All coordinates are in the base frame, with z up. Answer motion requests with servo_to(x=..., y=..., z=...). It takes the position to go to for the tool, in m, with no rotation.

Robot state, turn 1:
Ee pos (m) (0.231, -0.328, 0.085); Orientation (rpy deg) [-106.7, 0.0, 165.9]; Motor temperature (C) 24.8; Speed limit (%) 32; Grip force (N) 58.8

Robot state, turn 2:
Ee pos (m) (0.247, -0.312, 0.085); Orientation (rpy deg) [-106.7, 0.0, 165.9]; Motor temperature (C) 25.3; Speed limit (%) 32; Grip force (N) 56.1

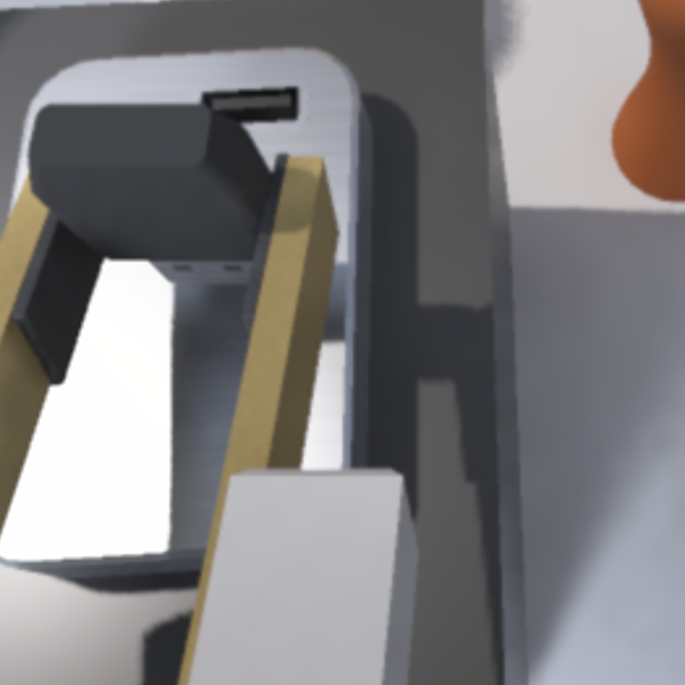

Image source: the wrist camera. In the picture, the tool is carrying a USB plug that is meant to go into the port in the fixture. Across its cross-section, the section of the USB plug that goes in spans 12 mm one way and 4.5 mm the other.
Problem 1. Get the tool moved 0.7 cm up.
servo_to(x=0.247, y=-0.312, z=0.092)

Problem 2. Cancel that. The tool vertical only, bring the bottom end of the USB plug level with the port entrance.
servo_to(x=0.247, y=-0.312, z=0.079)

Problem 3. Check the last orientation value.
[-106.7, 0.0, 165.9]

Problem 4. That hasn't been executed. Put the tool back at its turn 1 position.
servo_to(x=0.231, y=-0.328, z=0.085)
